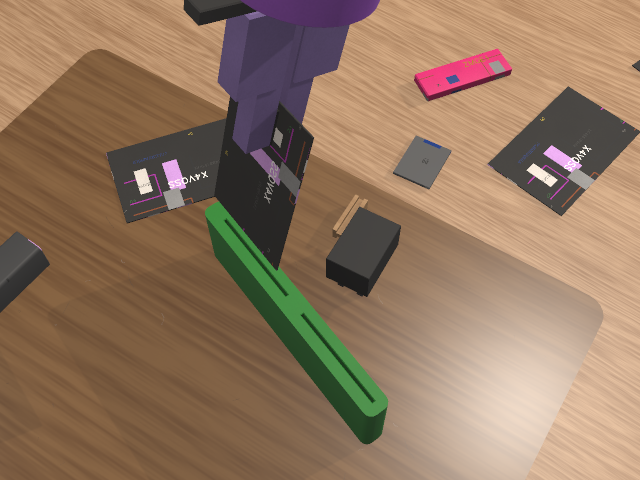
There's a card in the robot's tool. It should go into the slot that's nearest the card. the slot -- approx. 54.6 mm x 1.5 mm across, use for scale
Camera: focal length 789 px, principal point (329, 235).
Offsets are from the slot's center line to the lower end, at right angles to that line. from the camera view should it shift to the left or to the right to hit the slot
to the right
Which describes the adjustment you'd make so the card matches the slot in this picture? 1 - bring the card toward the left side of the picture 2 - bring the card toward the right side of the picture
2
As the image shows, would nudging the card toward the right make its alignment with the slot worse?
No
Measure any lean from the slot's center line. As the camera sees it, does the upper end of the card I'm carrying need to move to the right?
No
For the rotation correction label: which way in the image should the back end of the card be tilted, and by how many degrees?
Left, 13.8°
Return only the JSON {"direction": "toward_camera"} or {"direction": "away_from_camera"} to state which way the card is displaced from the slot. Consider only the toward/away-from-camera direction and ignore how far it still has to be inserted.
{"direction": "away_from_camera"}
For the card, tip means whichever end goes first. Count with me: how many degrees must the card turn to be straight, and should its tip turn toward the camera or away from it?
7.3 degrees, away from the camera.
